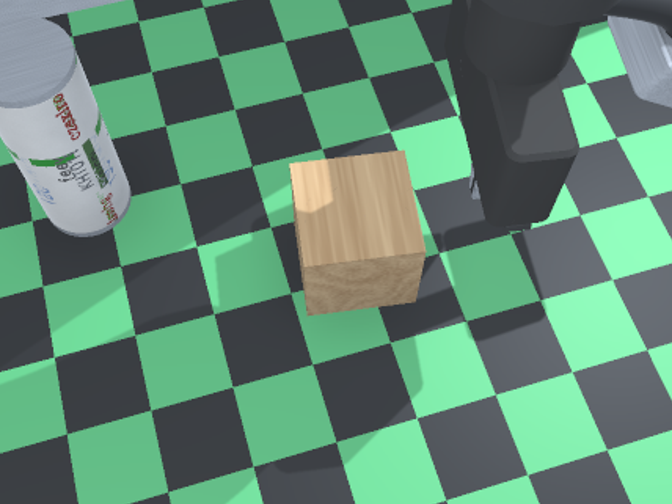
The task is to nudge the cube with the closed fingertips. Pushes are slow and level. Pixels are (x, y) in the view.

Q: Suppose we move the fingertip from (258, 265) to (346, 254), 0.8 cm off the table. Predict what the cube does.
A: It slides along with almost no turn.

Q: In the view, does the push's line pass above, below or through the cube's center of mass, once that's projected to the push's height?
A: Through it

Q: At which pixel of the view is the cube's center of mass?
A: (354, 235)
